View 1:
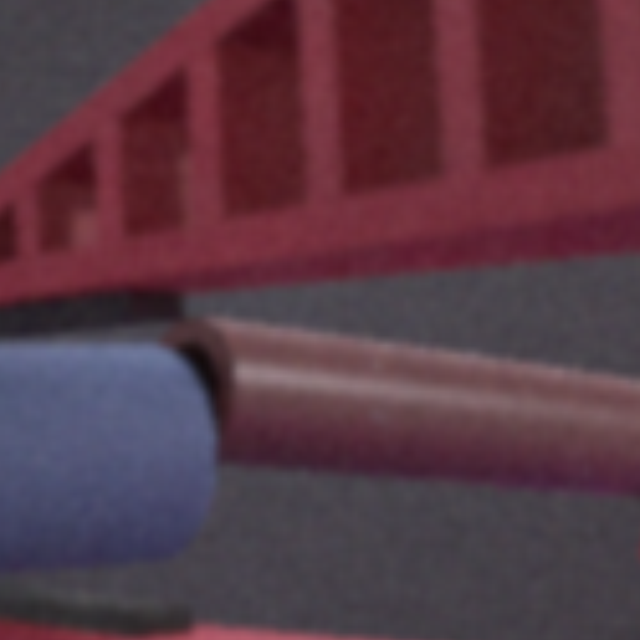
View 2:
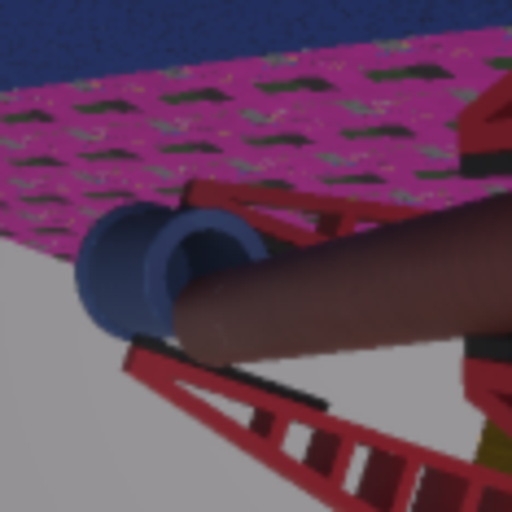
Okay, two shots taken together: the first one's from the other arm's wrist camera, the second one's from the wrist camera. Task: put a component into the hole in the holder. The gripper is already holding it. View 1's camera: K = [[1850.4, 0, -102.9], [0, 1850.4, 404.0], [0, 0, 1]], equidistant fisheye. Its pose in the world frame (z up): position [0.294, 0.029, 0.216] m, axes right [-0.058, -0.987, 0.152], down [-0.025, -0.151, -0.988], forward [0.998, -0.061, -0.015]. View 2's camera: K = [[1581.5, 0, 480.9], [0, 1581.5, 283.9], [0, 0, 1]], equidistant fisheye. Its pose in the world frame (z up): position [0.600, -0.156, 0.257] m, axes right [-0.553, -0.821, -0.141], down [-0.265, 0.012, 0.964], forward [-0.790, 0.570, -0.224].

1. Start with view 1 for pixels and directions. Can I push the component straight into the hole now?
Not yet. Tilt the component's tail end 5° toward the top of the picture and 3° nearer to the camera, pivoting on its tip. Move the component 5.5 mm toward the bottom of the picture and 2.2 mm further from the camera. Then push it straight in.
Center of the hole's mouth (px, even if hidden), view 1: x=154, y=454
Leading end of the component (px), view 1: x=188, y=389
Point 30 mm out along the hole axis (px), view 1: x=408, y=444
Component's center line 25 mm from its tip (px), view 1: x=391, y=412
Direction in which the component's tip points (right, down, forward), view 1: [-0.87, -0.08, -0.49]
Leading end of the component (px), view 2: x=216, y=320
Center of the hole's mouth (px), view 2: x=209, y=275
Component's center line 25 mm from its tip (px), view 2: x=285, y=306
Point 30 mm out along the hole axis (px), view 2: x=297, y=279
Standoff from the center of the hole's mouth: 2.3 mm
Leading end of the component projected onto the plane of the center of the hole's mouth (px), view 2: x=210, y=319
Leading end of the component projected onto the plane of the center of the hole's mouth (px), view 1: x=166, y=389
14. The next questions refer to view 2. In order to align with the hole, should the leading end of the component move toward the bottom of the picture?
No
